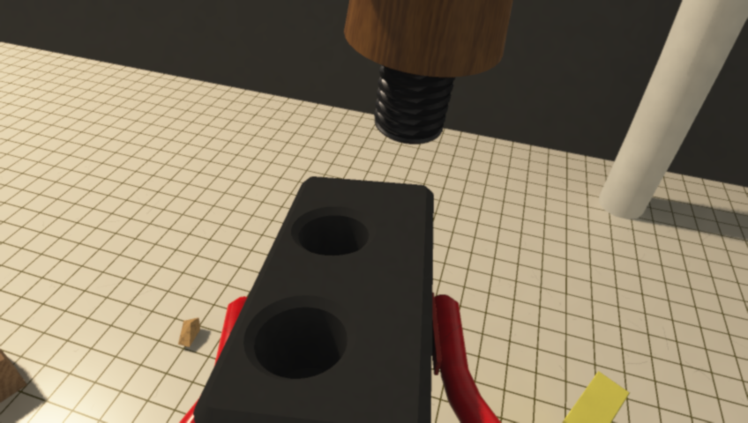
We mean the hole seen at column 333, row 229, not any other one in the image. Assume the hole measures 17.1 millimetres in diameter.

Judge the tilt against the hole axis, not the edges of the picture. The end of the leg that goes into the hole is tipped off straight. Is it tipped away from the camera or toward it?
away
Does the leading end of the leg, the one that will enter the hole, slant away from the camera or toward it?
away
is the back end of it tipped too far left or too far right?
right
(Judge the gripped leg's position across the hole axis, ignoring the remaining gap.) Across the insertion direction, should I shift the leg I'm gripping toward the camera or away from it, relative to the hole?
I should shift it toward the camera.
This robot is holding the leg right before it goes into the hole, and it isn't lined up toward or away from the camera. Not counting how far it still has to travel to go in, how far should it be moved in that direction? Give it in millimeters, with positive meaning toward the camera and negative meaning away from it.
+6.2 mm
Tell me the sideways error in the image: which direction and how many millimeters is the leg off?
Right, 16.6 mm
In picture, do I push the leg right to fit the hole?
No
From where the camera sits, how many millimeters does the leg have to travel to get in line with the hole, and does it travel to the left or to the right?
16.6 mm, to the left
